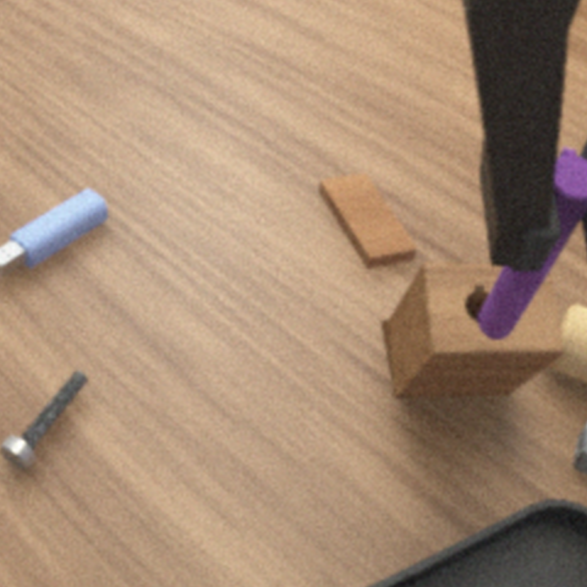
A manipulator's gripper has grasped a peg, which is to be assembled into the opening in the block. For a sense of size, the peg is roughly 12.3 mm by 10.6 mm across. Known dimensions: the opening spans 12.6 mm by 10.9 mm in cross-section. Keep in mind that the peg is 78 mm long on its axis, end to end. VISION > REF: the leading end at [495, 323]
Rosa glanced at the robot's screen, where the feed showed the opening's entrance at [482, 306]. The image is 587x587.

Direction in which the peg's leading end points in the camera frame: [-0.01, 0.39, 0.92]

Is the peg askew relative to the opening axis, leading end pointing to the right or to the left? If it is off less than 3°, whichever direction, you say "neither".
Right

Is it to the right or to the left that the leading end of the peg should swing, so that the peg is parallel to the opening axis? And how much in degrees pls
Left, 8°
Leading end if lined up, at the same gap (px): [495, 291]
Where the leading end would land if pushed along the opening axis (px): [481, 338]
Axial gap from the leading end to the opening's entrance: 12.0 mm

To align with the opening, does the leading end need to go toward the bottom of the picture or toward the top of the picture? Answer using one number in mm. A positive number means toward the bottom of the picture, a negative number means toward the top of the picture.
-10.1

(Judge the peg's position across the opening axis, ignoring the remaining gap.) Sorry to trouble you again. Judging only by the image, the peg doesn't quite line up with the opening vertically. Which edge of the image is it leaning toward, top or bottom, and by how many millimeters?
Bottom, 10.1 mm
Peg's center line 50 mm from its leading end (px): [541, 241]

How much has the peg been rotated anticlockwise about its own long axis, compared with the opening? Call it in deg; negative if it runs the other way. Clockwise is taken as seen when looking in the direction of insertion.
-2

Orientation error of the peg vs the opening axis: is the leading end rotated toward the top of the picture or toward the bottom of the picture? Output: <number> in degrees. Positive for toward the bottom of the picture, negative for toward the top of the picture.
0

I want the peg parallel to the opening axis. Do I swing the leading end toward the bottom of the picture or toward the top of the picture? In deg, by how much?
0°
